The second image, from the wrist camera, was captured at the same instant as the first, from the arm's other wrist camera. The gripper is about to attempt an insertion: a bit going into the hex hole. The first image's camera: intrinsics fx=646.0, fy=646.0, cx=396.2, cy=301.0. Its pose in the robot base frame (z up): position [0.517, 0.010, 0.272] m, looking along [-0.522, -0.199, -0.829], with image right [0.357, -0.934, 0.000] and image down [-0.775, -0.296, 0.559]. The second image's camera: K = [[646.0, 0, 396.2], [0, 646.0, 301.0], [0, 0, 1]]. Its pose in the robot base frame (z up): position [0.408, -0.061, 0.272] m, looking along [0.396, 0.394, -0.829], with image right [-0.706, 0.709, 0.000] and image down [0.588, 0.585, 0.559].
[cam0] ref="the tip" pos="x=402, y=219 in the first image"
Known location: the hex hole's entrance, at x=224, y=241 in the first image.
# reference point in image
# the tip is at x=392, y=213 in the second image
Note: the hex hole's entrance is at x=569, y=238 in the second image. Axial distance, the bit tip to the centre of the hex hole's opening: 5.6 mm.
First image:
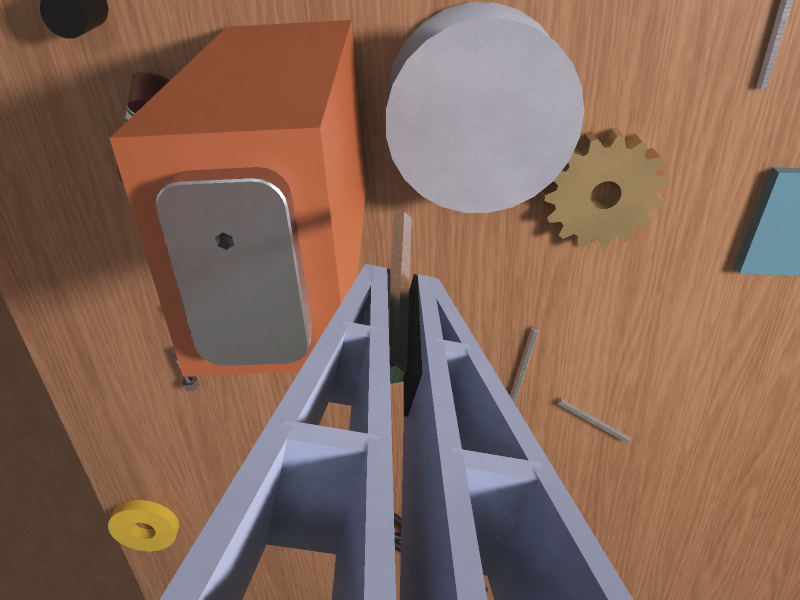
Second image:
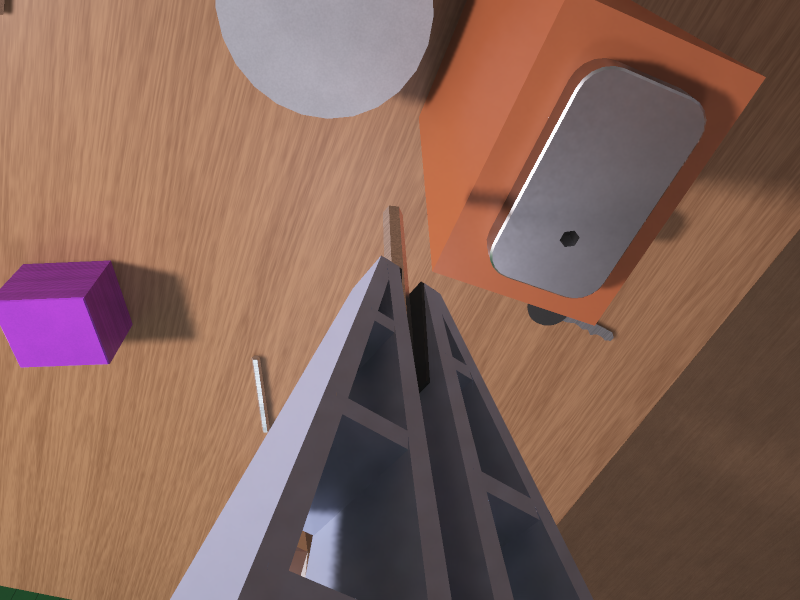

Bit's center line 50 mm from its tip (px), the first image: x=394, y=357
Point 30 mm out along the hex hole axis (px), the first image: x=192, y=311
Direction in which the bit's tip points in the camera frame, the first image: [0.03, -0.56, 0.83]
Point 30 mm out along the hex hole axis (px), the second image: x=602, y=309
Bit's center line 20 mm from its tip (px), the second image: x=395, y=258
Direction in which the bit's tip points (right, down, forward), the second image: [-0.03, -0.57, 0.82]
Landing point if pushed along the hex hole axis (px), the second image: x=392, y=202
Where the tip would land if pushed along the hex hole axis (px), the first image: x=401, y=208
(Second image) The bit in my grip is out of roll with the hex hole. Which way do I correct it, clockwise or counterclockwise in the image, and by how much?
Counterclockwise, by 16°.
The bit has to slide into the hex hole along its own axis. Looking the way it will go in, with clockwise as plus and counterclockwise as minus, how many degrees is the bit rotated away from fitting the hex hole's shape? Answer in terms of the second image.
+16°
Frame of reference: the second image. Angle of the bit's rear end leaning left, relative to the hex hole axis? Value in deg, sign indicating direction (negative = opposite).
-1
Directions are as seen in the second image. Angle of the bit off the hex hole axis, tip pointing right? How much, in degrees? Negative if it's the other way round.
-1
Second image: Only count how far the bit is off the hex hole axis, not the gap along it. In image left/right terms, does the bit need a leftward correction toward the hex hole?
No
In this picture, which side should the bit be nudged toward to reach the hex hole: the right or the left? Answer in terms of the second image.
It should be nudged toward the right.
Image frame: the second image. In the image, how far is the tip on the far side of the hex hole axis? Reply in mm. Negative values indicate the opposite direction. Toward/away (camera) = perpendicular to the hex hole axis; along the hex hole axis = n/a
-21.3
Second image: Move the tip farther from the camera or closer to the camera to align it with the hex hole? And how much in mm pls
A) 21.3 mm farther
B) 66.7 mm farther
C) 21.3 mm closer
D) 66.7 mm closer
A
